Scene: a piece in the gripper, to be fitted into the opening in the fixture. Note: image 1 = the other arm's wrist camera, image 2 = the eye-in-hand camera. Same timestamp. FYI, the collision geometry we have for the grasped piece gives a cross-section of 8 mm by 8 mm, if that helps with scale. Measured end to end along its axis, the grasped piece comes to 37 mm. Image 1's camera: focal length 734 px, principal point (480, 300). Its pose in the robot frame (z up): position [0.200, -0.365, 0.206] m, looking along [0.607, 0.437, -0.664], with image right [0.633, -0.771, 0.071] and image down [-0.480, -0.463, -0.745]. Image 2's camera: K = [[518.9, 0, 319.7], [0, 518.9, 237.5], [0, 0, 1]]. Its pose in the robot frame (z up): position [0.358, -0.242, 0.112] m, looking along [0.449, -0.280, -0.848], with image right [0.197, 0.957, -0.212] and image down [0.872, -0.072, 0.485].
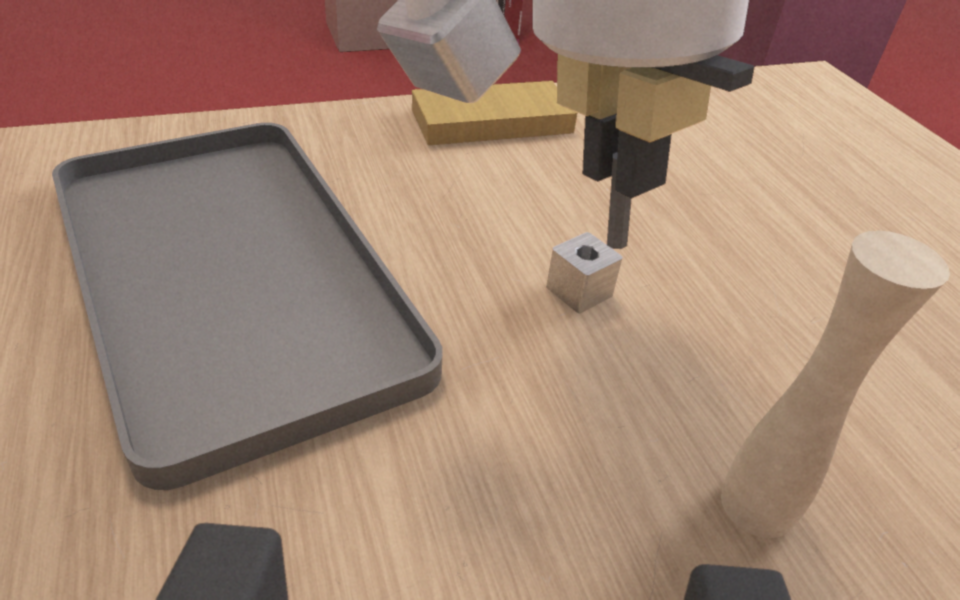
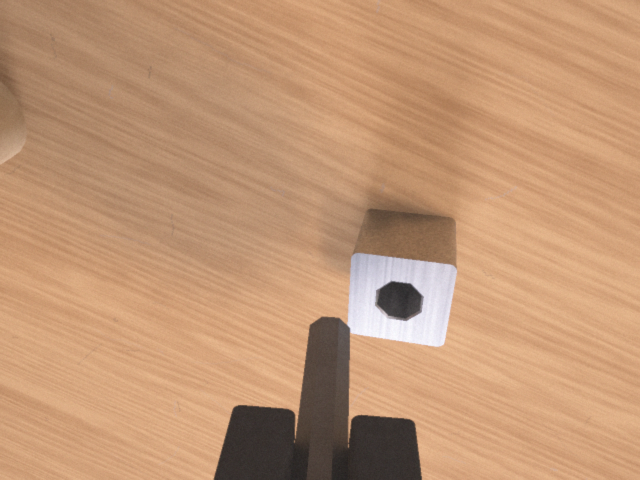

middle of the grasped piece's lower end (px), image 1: (616, 243)
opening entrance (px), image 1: (587, 252)
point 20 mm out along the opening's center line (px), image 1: (596, 213)
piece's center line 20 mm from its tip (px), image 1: (620, 198)
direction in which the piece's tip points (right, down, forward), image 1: [0.04, 0.81, 0.58]
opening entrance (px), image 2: (398, 301)
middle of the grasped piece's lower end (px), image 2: (329, 333)
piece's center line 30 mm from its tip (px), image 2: (320, 462)
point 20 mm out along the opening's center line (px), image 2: (389, 366)
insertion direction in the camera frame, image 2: [0.21, -0.48, 0.85]
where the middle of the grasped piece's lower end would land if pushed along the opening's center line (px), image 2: (340, 296)
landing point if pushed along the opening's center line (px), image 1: (610, 268)
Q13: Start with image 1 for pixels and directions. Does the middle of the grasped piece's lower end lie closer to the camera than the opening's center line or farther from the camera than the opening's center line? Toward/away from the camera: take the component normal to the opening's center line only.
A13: closer
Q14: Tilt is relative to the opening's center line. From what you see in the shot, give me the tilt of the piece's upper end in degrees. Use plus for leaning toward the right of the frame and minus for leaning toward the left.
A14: -8°
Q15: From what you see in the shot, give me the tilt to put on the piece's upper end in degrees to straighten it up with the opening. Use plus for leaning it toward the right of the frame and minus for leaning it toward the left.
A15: 8°
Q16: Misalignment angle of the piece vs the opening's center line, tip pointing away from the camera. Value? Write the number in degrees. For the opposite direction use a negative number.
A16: -4
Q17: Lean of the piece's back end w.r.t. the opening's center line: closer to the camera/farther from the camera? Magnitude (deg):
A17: farther, 4°
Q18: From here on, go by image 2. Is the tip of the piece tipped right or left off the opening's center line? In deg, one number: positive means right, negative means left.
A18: -8
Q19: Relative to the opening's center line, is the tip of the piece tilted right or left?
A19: left
